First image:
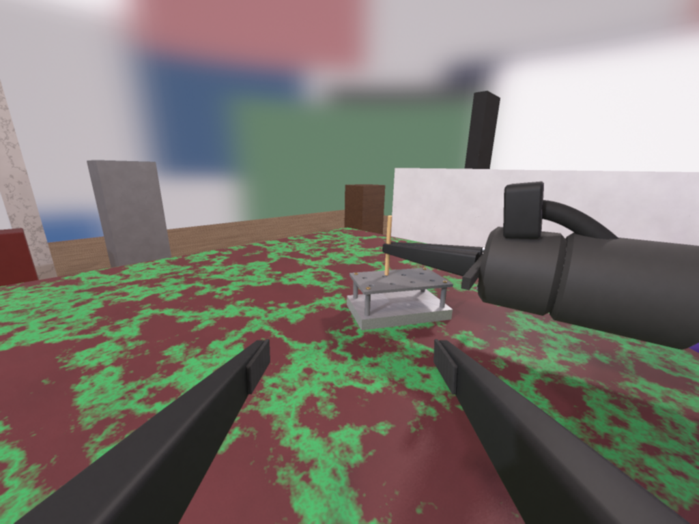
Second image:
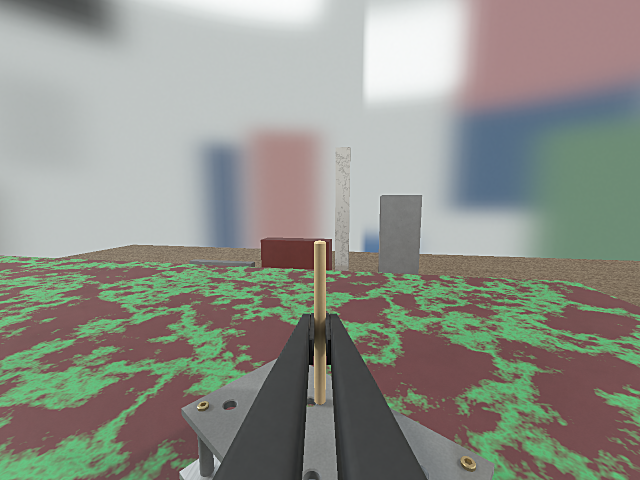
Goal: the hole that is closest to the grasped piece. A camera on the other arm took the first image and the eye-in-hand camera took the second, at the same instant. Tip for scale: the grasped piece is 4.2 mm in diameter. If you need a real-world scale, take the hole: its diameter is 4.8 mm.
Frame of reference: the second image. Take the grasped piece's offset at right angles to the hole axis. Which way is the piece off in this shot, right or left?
It's off to the right.

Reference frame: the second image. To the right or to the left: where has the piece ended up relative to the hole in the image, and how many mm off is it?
To the right, 4 mm
